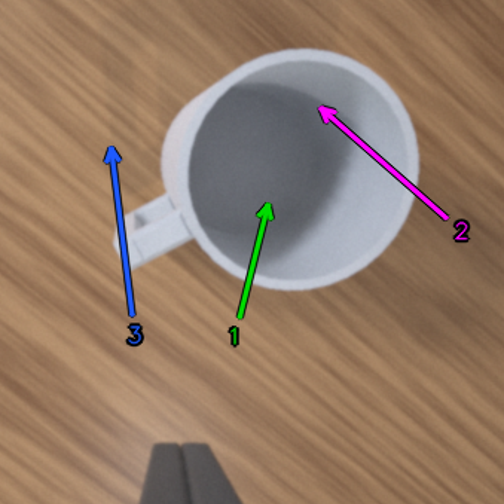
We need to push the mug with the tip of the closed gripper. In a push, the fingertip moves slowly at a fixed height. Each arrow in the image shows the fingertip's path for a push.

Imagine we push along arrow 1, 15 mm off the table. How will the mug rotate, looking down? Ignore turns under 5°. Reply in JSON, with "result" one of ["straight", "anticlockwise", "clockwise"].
{"result": "anticlockwise"}
